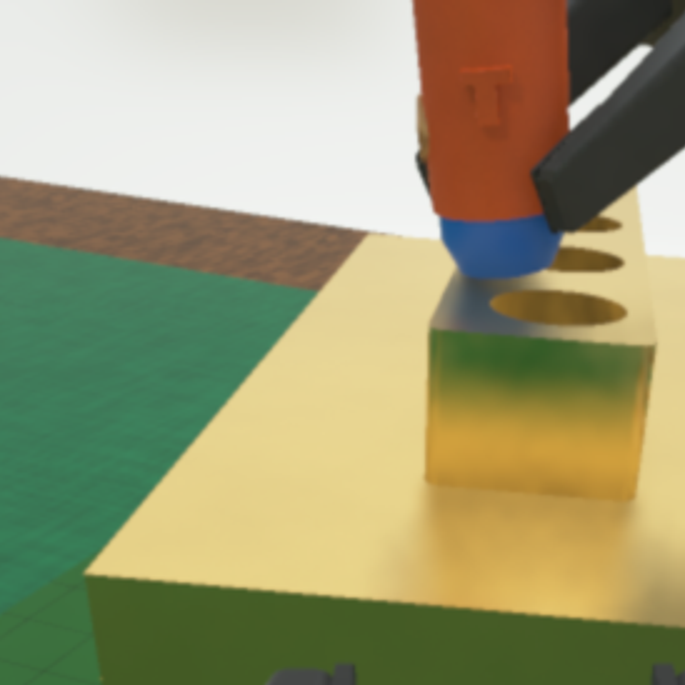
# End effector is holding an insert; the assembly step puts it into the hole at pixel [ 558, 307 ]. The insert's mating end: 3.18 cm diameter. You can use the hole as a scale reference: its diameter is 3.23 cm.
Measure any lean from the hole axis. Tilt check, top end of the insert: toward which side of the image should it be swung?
Right
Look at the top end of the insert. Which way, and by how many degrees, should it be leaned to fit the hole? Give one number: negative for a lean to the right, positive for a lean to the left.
-7°
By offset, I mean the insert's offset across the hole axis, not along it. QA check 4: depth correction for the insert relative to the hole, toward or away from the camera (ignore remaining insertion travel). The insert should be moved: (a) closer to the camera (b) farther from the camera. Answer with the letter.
a
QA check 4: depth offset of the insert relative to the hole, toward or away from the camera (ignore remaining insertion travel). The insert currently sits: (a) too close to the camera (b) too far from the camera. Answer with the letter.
b
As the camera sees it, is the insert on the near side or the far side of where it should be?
the far side
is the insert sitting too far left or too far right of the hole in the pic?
too far left
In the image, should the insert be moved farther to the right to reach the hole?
Yes
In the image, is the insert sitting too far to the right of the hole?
No
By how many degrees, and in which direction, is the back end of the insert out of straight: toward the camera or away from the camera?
3°, toward the camera
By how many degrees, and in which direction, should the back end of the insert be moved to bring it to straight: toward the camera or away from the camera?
3°, away from the camera
